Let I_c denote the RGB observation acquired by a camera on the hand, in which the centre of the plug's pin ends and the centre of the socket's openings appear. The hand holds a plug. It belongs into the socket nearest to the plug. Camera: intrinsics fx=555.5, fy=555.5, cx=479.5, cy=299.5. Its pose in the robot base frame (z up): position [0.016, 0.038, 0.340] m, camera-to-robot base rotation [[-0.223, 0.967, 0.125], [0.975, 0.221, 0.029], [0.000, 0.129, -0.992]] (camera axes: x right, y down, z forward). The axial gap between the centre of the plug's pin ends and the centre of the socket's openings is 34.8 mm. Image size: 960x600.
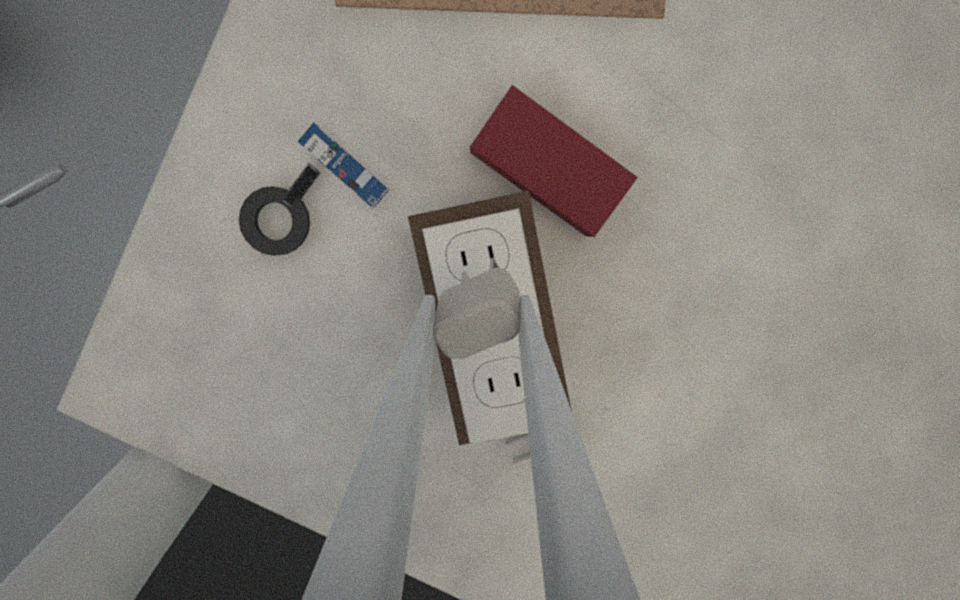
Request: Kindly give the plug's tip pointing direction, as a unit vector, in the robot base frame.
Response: [-0.41, -0.05, -0.91]

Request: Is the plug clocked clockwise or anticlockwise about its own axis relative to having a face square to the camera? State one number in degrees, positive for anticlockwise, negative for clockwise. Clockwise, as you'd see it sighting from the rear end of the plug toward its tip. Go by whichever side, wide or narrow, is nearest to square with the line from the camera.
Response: 33

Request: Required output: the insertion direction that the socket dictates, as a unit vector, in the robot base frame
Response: [0.00, 0.00, -1.00]

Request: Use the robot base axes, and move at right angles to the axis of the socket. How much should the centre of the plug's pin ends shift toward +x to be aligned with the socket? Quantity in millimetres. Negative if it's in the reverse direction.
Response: -3.8

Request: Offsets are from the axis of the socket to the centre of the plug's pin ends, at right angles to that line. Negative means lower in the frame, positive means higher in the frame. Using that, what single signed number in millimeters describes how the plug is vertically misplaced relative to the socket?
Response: -4.4 mm

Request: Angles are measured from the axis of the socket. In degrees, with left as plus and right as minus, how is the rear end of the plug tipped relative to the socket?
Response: +3°

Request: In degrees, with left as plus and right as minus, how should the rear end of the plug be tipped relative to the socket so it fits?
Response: -3°

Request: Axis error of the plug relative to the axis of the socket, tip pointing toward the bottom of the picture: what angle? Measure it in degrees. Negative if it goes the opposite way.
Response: -24

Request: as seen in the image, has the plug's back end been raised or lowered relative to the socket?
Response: it's been lowered.

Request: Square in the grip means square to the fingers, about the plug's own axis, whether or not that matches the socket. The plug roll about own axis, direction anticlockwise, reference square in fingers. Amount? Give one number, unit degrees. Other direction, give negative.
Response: 29

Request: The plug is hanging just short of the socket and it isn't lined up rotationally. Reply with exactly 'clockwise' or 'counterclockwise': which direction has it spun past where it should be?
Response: counterclockwise

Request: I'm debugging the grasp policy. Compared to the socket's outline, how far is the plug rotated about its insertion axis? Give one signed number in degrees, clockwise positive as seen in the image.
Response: -16°

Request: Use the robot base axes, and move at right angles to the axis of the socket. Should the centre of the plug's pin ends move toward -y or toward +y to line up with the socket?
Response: -y

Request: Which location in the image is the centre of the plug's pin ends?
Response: (481, 270)

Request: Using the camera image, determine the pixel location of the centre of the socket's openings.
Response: (477, 255)

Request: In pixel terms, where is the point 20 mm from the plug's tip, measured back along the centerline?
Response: (479, 296)

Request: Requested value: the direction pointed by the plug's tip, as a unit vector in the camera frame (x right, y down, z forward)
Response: [0.05, -0.52, 0.85]

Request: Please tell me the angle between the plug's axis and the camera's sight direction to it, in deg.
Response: 29°

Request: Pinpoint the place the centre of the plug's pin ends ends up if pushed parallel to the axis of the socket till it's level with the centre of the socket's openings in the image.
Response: (481, 265)

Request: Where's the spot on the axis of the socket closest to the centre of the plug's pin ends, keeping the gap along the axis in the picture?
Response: (477, 259)
